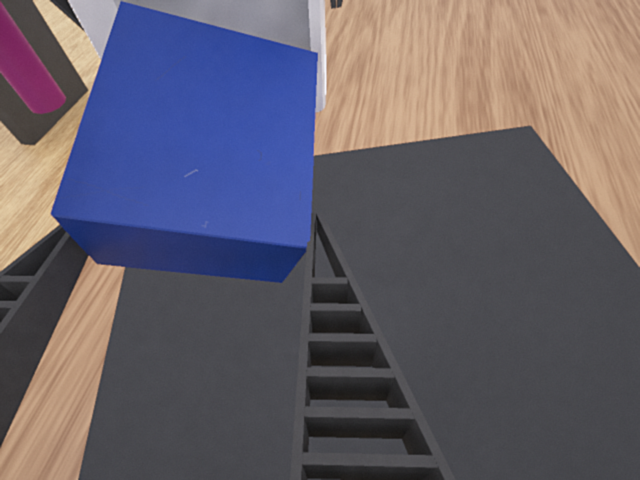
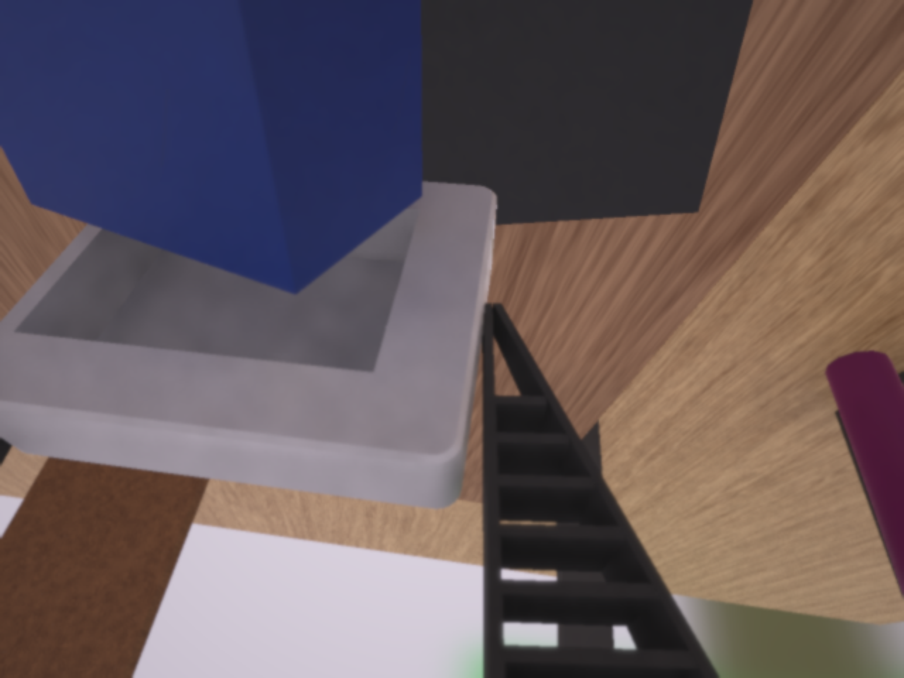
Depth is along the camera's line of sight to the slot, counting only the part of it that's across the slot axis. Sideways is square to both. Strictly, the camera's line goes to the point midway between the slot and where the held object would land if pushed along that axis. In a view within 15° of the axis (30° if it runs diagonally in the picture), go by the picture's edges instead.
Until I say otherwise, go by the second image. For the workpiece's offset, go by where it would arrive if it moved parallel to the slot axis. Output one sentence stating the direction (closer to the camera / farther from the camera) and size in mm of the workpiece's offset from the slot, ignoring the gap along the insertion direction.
The workpiece is 6.0 mm farther from the camera.
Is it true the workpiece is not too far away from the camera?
No
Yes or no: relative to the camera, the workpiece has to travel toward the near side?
Yes
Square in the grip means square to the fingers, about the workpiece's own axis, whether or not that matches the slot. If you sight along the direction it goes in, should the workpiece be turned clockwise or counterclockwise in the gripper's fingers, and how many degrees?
Counterclockwise, 18.0 degrees
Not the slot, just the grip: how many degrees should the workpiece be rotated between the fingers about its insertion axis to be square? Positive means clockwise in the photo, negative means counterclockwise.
-18.0°
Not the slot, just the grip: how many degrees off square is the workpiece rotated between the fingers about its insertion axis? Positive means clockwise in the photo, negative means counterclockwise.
18.0°
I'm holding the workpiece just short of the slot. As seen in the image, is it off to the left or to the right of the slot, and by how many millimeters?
To the right, 3.6 mm
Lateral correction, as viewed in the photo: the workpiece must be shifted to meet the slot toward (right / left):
Left
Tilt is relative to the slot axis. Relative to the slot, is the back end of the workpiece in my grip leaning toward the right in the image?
Yes
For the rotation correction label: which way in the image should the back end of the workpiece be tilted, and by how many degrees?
Left, 7.5°
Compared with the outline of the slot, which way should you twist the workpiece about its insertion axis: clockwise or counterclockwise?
Twist it counterclockwise.
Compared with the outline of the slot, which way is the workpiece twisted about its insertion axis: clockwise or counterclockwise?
It's twisted clockwise.
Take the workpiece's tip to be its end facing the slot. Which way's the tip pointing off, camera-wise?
Toward the camera.
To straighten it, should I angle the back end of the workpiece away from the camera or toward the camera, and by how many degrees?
Toward the camera, 9.3 degrees
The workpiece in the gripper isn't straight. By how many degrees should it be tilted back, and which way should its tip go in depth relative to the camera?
9.3°, tip away from the camera
